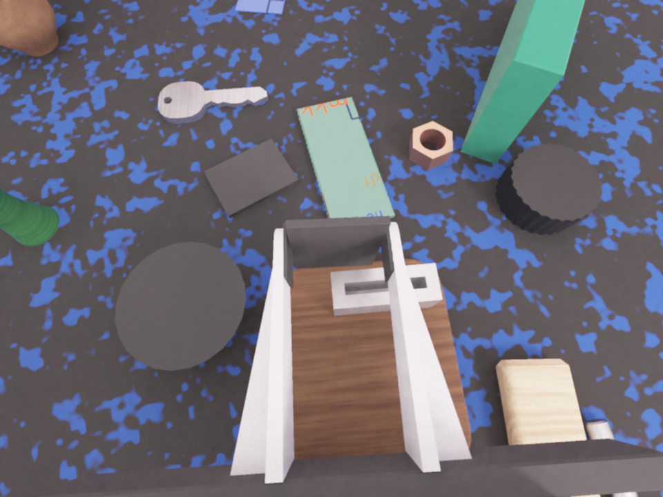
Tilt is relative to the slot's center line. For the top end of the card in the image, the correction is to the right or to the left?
left

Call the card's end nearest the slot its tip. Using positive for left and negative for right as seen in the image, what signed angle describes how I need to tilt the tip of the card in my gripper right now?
-2°

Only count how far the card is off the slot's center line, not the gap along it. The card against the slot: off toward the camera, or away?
away

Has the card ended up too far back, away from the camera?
Yes

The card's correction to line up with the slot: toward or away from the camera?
Toward

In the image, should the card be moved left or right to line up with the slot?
Right
